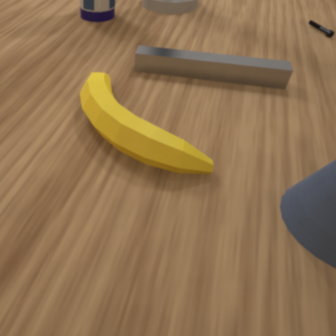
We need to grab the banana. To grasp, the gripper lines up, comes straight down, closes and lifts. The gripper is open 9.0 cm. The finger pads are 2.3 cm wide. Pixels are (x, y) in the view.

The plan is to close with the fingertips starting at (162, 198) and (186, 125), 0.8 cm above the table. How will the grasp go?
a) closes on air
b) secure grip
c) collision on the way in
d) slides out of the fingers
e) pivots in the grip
b
